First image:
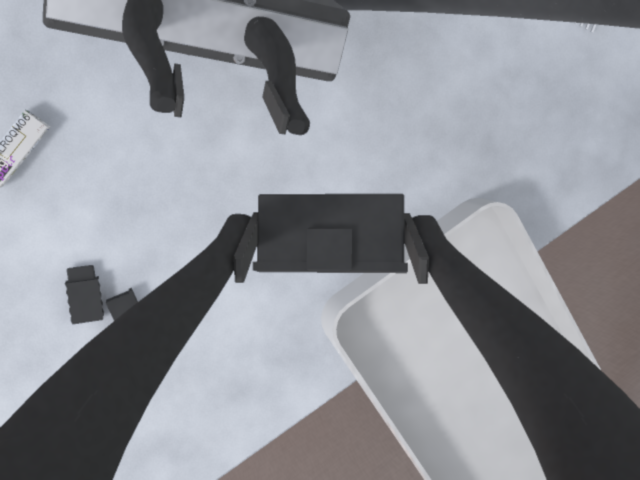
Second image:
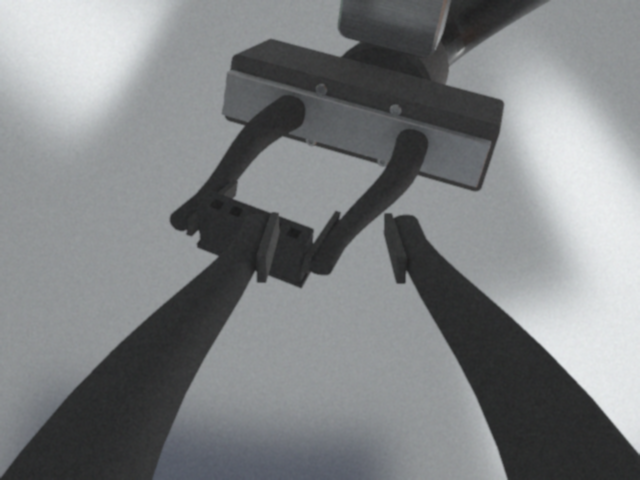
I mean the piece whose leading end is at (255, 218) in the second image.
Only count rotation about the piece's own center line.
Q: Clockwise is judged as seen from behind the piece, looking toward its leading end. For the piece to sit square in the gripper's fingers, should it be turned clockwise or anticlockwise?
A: Clockwise
